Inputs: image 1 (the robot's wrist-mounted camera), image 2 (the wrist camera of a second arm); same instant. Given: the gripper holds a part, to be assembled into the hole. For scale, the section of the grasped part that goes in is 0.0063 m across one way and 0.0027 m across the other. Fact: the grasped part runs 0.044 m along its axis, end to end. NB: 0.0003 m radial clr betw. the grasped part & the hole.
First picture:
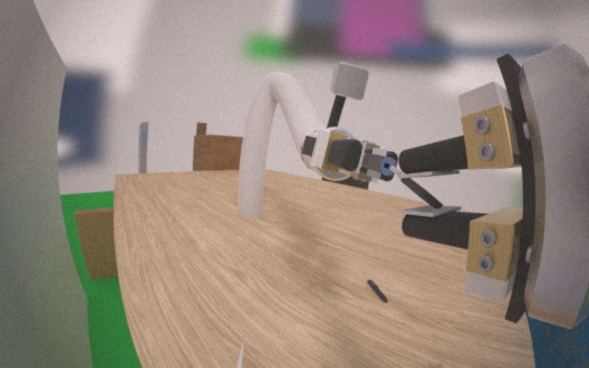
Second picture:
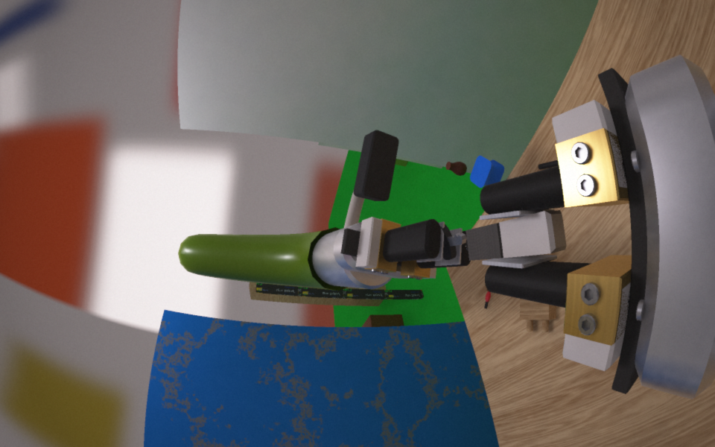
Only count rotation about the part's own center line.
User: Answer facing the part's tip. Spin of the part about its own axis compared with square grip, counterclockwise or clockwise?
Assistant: Counterclockwise

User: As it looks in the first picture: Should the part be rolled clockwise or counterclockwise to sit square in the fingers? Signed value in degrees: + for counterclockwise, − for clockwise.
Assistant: 30

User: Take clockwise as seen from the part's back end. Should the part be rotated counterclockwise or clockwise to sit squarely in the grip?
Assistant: Counterclockwise
